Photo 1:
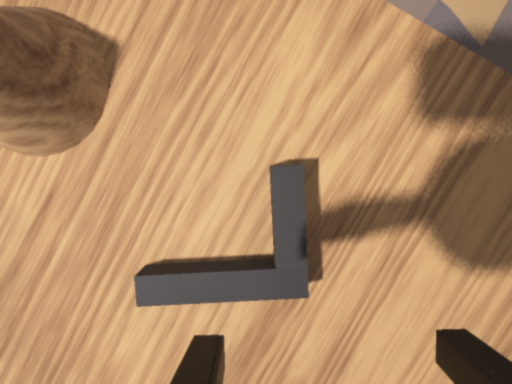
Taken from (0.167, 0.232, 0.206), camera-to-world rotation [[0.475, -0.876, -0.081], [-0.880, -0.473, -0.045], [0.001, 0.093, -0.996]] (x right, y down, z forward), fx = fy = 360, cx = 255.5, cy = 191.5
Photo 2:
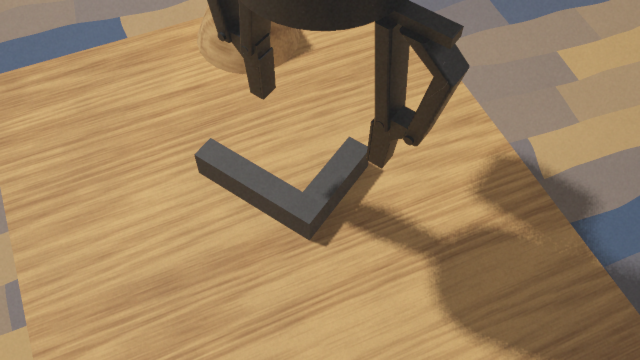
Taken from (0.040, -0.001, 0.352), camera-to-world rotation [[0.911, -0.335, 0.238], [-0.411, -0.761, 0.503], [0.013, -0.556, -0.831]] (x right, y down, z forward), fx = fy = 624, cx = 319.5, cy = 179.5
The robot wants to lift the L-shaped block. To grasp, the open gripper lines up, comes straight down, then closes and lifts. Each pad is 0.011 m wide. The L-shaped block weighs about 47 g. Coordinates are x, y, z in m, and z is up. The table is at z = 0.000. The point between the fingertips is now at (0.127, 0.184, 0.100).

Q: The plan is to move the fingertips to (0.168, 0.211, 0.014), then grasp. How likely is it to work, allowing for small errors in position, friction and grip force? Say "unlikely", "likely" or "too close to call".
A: likely

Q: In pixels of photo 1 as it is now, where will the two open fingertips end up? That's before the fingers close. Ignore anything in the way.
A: (229, 177) and (351, 174)

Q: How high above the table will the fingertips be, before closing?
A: 0.014 m

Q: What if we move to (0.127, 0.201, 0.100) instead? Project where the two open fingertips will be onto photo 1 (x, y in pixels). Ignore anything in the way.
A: (173, 324) and (385, 319)
